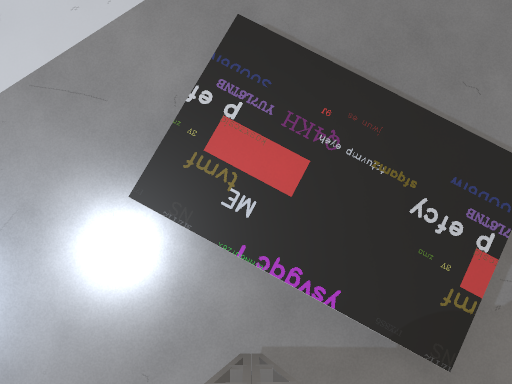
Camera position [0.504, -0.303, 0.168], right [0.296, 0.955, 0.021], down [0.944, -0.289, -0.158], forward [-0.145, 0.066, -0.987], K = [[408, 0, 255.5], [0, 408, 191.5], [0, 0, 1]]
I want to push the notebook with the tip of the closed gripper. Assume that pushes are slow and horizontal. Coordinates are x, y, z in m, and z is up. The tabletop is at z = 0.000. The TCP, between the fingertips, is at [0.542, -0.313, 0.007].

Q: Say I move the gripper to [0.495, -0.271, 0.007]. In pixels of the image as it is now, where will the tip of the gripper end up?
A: [318, 209]

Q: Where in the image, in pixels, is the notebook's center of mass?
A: [334, 184]

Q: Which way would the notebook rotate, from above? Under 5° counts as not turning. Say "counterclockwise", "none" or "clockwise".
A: none

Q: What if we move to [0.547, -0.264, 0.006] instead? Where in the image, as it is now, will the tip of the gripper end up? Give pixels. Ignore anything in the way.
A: [376, 332]
